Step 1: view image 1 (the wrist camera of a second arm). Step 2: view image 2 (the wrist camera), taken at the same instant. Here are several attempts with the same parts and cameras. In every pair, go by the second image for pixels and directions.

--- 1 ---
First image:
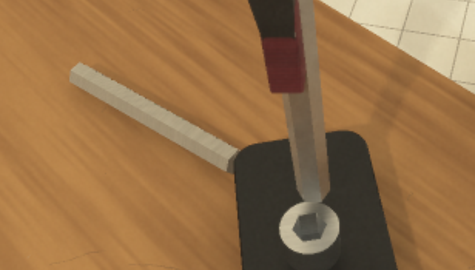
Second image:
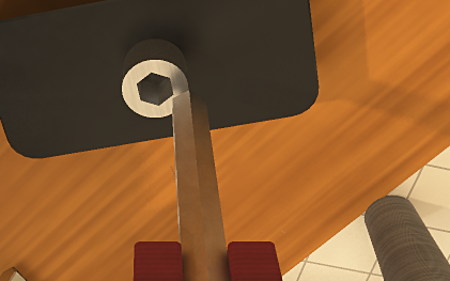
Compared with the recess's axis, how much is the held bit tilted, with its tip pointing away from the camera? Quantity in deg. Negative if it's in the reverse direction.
0
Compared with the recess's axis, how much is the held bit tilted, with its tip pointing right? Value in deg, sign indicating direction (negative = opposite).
0
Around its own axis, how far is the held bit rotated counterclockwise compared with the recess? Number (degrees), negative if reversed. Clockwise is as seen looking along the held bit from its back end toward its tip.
-11
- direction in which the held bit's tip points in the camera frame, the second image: [0.00, -0.43, 0.90]

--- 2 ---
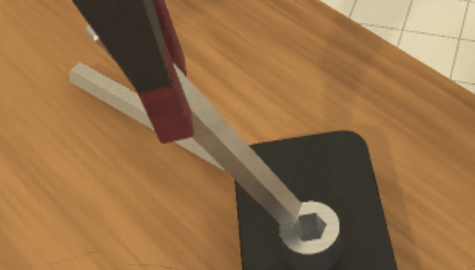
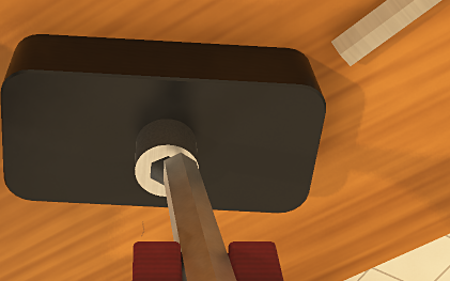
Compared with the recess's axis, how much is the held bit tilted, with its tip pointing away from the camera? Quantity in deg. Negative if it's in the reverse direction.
20
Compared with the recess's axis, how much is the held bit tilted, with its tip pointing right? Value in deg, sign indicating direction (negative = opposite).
-3
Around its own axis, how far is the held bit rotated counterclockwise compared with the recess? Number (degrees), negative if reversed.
0
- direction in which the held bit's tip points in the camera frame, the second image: [-0.03, -0.13, 0.99]

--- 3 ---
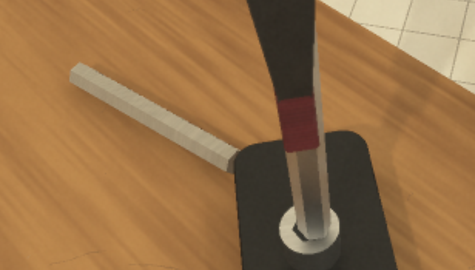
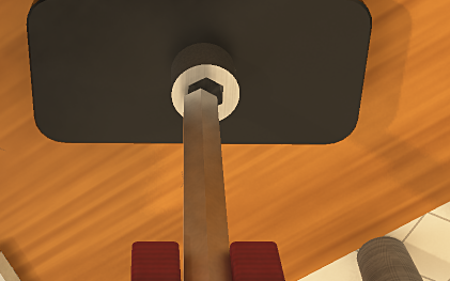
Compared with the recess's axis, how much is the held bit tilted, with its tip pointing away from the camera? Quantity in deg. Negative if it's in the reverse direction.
0
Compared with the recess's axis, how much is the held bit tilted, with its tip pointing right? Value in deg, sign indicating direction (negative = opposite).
2
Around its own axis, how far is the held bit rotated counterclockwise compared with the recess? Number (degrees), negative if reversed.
0
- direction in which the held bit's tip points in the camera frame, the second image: [0.04, -0.44, 0.90]

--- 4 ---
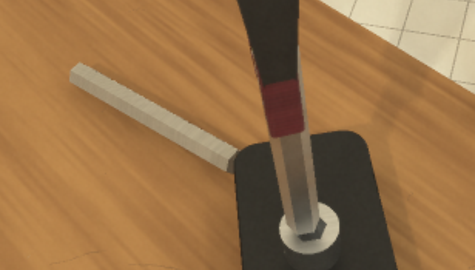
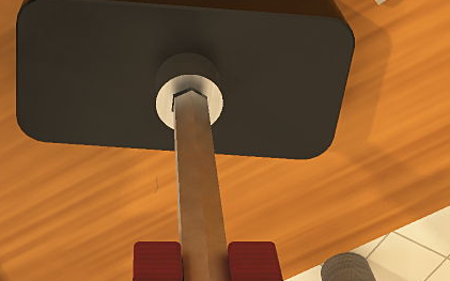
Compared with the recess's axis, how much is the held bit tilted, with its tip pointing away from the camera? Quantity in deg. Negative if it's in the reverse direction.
0
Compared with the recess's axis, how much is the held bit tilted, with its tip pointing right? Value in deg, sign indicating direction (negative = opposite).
0
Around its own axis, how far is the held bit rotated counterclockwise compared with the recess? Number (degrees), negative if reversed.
2
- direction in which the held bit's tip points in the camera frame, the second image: [0.01, -0.43, 0.90]
